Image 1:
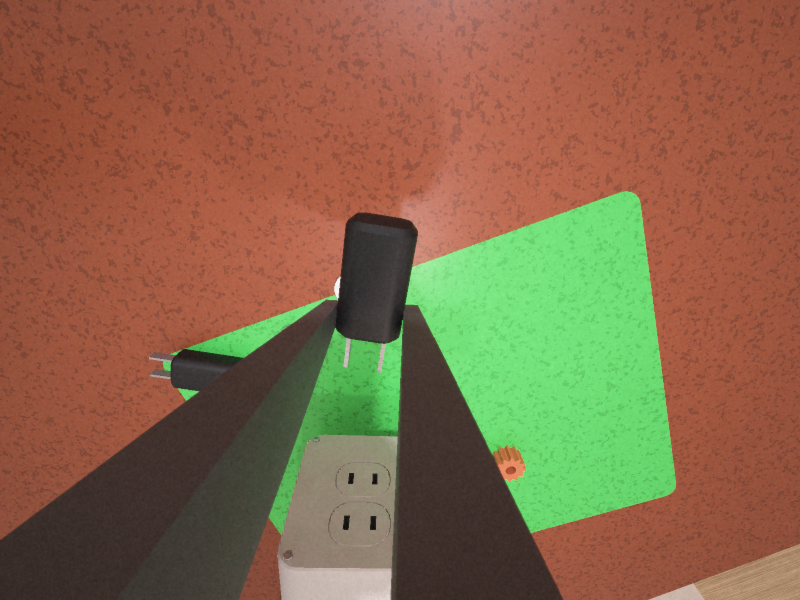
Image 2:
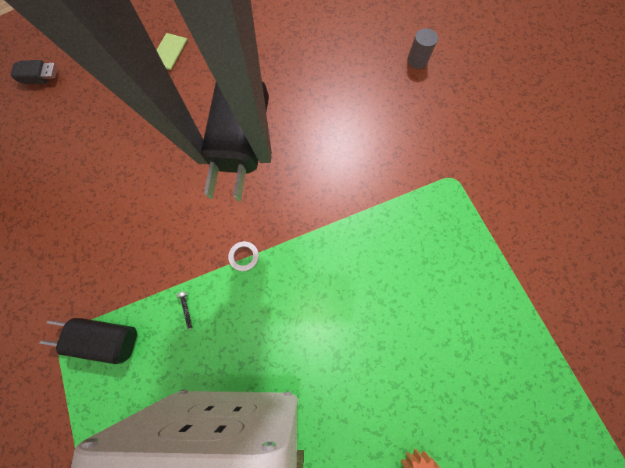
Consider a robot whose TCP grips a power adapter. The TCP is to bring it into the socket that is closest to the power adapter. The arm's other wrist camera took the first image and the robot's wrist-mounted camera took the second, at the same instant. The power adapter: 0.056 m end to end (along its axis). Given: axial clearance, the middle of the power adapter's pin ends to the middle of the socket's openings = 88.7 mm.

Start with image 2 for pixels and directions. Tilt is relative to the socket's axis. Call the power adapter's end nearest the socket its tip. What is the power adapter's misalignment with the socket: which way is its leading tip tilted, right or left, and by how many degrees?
Left, 5 degrees
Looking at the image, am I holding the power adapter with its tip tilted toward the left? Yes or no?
Yes
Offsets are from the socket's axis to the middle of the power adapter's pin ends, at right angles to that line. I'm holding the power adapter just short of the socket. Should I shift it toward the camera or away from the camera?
I should shift it away from the camera.
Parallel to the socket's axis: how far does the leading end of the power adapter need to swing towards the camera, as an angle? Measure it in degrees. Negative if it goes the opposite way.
4
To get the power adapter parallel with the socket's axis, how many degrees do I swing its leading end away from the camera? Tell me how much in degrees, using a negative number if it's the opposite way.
-4
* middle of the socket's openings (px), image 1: (359, 522)
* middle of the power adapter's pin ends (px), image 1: (363, 365)
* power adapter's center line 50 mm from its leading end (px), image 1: (380, 239)
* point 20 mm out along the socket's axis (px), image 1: (360, 491)
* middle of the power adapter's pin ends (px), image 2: (222, 198)
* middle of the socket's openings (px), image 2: (202, 428)
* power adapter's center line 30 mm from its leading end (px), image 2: (234, 135)
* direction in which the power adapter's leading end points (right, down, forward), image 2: [-0.11, 0.97, -0.23]
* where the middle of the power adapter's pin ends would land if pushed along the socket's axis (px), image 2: (199, 432)
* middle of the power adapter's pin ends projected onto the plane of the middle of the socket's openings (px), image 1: (359, 529)
